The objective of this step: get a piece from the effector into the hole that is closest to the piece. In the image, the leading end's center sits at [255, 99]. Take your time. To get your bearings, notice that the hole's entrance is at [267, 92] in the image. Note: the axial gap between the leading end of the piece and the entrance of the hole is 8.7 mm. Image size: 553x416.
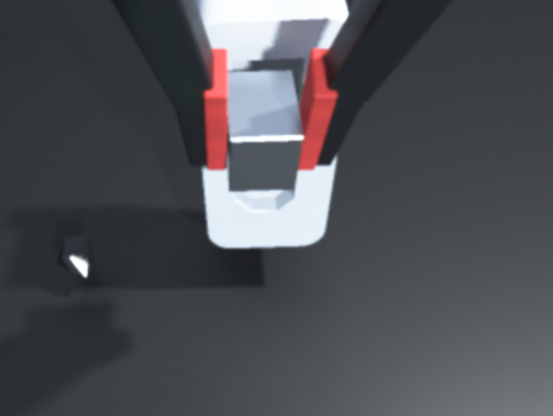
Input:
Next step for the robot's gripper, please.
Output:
Tilt the piece's back end 2° left and 3° closer to the camera, pivoting on its leading end. Roll it 3° counterclockwise, as seen from its back end. Shift the piece 0.004 m right and 0.004 m farther from the camera. Then guide it straight in.
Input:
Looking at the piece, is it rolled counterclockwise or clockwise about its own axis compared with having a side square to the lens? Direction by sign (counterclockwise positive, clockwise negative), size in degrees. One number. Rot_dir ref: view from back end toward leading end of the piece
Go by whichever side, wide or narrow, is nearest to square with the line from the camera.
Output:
-9
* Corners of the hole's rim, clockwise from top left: [232, 61], [305, 57], [299, 121], [233, 123]
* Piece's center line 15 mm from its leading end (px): [260, 134]
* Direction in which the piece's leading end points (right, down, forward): [-0.05, -0.85, 0.52]
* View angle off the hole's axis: 33°
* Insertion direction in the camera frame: [0.00, -0.82, 0.57]
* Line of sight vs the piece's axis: 37°
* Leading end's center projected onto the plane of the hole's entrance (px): [254, 82]
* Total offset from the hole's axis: 0.005 m
